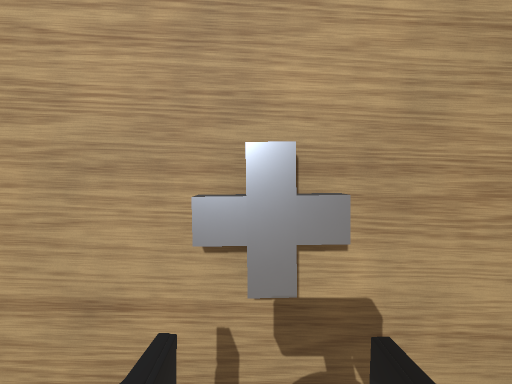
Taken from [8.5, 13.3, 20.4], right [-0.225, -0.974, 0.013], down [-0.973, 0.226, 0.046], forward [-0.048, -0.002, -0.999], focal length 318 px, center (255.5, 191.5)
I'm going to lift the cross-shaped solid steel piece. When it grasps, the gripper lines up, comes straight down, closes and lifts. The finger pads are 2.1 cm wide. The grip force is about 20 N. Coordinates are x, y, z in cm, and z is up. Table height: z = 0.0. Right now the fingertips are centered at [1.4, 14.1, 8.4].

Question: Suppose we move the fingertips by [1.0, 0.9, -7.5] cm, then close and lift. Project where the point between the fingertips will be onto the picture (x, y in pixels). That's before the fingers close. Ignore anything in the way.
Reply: [247, 279]

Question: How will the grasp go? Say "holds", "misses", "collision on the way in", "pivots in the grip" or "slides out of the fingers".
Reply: pivots in the grip

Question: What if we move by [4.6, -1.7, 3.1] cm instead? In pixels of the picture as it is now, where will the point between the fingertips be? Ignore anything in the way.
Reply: [302, 257]
